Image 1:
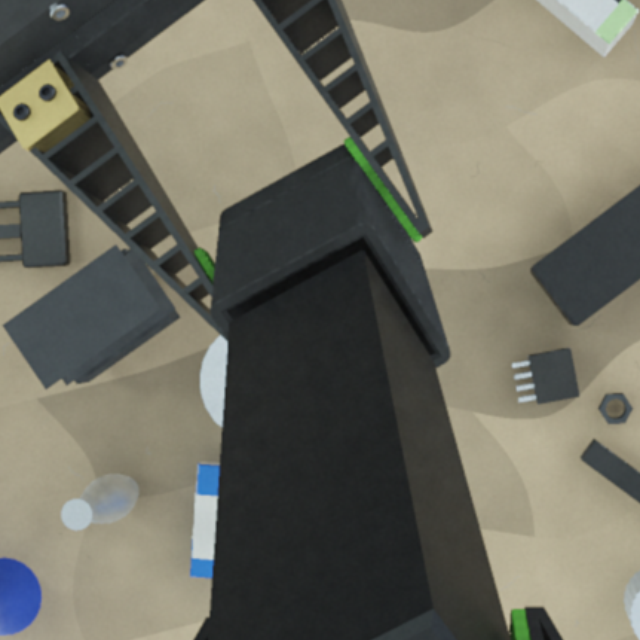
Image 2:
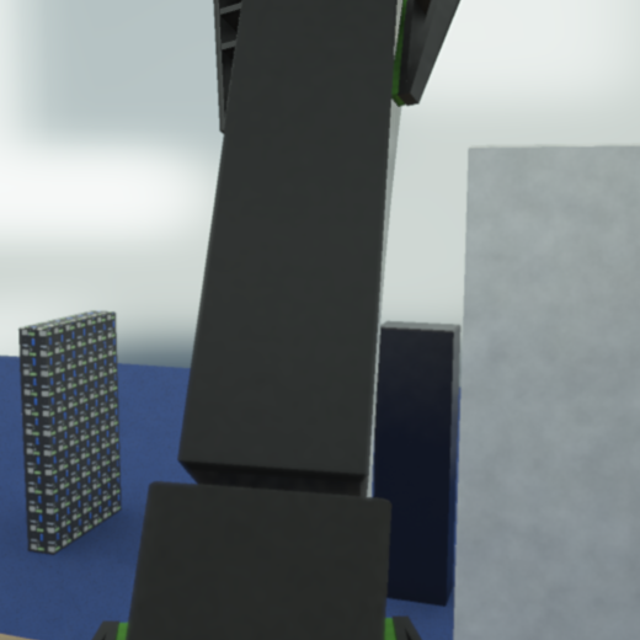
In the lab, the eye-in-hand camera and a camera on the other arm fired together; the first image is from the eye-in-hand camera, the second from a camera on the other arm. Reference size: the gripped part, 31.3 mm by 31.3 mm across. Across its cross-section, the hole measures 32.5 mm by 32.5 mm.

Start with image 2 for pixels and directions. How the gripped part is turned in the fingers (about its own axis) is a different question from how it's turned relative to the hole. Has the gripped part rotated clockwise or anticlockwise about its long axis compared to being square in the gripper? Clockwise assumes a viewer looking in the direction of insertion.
anticlockwise
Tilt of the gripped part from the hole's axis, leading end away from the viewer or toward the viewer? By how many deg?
0°
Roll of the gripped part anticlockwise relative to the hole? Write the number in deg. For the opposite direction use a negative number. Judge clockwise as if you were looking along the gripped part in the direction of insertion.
0
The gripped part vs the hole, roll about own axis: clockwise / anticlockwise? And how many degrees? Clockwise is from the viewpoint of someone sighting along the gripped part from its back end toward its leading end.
0°
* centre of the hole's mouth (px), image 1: [334, 334]
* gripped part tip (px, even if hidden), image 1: [334, 340]
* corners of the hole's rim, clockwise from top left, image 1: [226, 313], [363, 238], [436, 355], [307, 423]
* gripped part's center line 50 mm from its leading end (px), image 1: [351, 486]
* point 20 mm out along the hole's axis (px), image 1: [340, 384]
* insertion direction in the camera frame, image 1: [-0.16, -0.45, 0.88]
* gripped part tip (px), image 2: [279, 492]
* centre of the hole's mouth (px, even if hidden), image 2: [277, 509]
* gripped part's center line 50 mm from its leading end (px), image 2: [303, 241]
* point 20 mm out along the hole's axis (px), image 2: [288, 400]
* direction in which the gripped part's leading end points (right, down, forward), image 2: [-0.08, 0.93, -0.36]
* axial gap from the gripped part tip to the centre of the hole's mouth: 3 mm
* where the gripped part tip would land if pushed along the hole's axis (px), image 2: [277, 509]
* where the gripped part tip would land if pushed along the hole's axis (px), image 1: [333, 333]
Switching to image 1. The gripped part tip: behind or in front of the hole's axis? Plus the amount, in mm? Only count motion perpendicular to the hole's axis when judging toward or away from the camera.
0 mm
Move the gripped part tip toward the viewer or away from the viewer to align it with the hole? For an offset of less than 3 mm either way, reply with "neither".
neither
